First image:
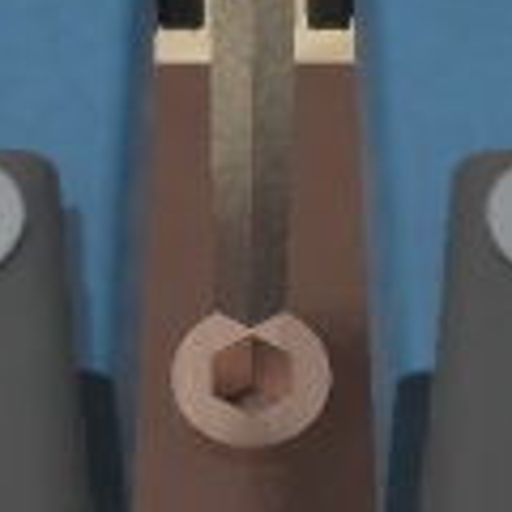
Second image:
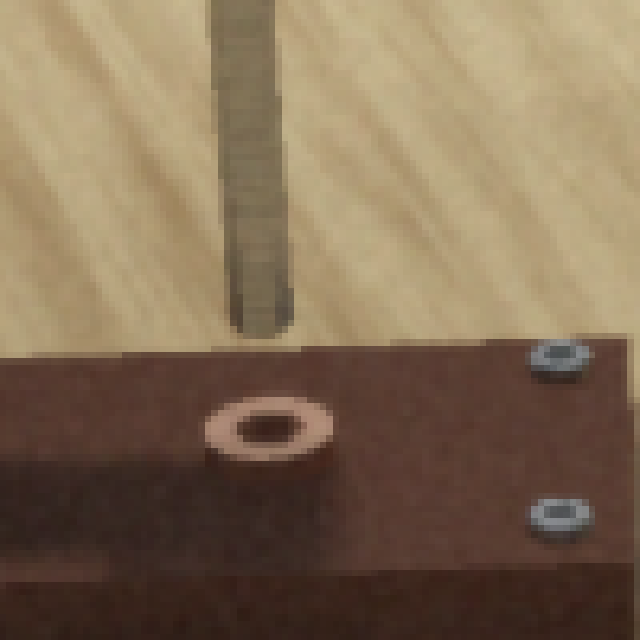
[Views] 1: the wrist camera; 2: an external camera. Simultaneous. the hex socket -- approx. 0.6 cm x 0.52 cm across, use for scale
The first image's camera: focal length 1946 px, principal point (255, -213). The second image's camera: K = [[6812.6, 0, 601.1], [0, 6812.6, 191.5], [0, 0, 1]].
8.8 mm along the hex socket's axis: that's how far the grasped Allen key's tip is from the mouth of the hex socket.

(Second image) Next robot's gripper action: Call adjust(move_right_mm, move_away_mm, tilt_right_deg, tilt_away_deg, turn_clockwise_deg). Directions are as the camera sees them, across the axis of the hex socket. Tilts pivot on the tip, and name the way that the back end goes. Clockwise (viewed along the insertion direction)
adjust(0.0, -0.1, 0, 0, 0)
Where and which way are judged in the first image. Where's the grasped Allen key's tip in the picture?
(250, 295)
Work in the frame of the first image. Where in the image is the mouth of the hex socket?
(251, 374)
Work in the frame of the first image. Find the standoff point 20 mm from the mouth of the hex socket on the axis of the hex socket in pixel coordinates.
(251, 184)
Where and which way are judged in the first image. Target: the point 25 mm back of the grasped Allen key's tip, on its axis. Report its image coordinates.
(252, 24)
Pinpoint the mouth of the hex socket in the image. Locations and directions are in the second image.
(269, 428)
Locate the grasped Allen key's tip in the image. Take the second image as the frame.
(262, 327)
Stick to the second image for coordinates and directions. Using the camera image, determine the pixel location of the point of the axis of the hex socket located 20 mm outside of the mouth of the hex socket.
(253, 199)
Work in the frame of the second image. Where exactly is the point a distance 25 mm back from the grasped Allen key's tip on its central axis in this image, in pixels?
(242, 36)
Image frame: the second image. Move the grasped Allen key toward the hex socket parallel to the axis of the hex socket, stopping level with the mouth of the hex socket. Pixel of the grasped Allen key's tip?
(269, 427)
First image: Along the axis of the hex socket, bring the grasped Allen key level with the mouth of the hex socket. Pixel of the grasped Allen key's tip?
(250, 374)
